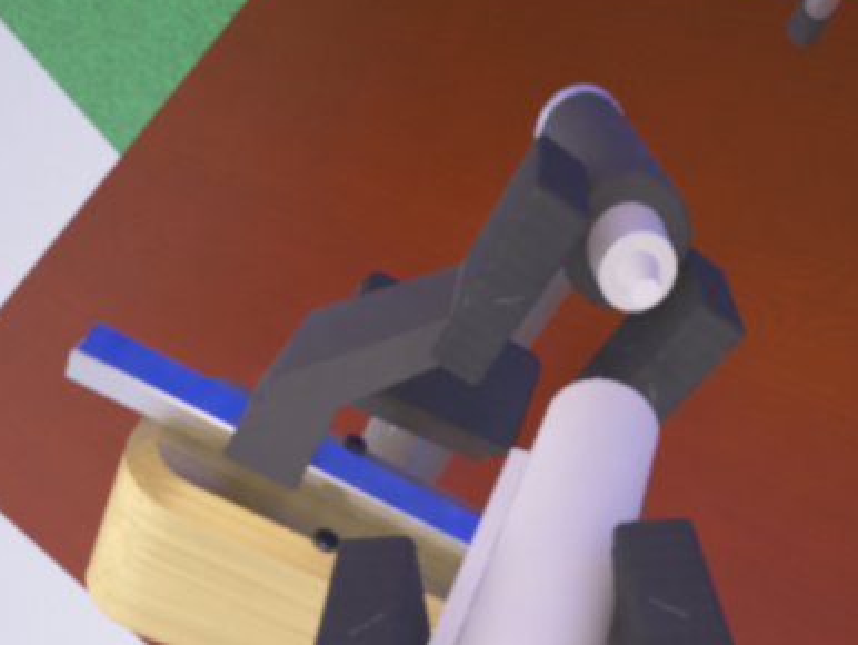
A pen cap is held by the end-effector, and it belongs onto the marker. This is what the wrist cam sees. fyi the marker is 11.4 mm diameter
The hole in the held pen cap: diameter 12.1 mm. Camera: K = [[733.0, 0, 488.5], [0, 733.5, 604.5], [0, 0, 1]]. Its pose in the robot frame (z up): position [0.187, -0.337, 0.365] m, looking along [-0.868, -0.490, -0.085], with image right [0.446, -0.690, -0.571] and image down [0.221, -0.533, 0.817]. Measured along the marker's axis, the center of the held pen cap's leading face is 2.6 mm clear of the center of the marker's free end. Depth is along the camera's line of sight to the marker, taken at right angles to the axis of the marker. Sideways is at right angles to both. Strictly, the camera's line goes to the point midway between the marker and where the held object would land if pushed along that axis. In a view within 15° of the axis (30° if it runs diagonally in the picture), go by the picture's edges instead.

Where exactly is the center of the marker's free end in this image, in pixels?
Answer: [646, 293]

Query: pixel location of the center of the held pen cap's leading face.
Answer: [601, 427]

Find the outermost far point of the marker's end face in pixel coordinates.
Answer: [649, 305]

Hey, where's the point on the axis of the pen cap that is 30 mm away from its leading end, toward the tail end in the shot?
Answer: [551, 582]

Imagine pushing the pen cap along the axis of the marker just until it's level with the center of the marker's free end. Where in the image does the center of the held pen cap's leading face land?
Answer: [599, 418]

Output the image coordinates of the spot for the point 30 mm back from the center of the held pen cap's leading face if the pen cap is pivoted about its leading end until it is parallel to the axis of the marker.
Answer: [631, 561]

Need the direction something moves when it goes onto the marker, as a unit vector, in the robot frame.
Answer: [-0.79, 0.00, -0.62]

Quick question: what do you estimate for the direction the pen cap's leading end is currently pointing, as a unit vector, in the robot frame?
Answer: [-0.55, -0.09, -0.83]

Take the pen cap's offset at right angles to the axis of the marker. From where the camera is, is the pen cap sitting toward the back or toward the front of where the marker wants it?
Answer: back

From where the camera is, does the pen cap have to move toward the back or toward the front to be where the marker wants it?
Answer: front

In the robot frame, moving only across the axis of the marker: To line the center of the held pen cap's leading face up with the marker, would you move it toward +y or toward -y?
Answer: +y

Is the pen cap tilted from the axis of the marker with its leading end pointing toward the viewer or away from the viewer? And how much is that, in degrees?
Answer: toward, 2°

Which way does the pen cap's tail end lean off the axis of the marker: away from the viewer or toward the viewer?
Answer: away

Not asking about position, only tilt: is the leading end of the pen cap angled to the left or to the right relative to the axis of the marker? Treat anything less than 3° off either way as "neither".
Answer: right

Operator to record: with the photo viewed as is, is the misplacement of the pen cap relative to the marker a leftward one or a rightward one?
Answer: Leftward
